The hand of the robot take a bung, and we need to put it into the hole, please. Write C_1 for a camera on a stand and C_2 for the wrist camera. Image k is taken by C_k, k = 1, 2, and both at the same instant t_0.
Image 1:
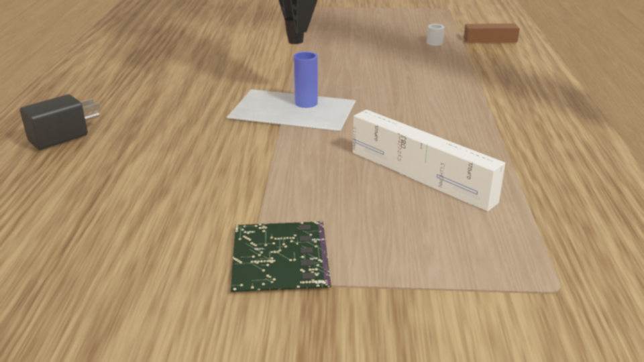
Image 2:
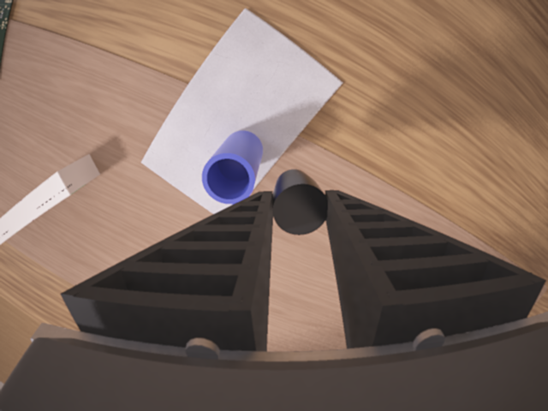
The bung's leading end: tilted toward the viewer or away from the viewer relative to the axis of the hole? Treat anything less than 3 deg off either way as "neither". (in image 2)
neither
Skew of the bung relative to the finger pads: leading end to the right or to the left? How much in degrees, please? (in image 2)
5 deg left
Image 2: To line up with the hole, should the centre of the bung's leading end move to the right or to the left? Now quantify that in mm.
28.3 mm left
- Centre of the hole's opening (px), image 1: (305, 55)
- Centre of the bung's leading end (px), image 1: (295, 42)
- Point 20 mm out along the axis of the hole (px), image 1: (305, 36)
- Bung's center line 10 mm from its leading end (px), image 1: (295, 32)
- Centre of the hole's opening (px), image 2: (227, 179)
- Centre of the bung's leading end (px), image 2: (293, 186)
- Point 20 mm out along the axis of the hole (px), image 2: (218, 197)
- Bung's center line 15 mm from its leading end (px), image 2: (297, 200)
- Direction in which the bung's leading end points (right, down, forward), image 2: [-0.08, -0.42, 0.91]
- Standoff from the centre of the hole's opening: 4.5 mm
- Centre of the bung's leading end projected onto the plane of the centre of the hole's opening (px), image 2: (293, 182)
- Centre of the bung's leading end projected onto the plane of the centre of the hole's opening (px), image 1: (296, 46)
